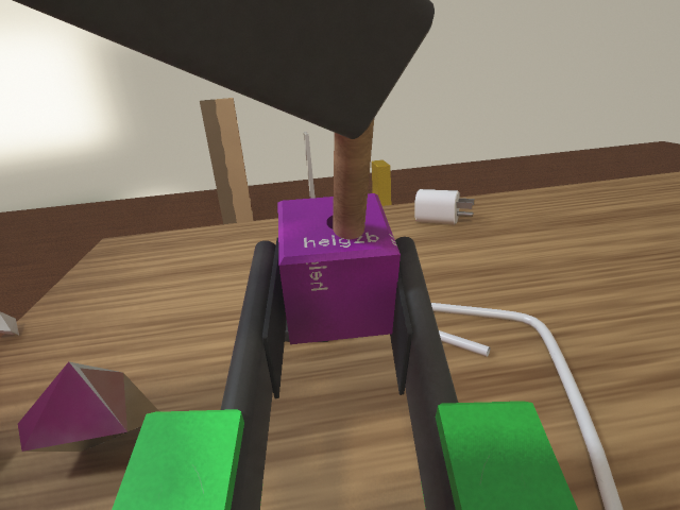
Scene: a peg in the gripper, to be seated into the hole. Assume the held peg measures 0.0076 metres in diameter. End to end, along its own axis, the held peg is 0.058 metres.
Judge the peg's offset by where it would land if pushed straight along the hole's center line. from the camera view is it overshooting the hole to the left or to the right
to the right
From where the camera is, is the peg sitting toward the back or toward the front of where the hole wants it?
front
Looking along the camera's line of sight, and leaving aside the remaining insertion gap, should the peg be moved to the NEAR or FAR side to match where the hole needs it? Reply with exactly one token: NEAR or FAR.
FAR
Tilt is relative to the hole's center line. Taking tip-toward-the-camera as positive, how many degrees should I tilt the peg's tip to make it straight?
9 degrees
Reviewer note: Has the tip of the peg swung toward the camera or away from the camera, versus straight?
The tip has swung 9° away from the camera.
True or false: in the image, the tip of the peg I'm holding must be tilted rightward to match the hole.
True
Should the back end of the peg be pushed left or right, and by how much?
Left, 2°
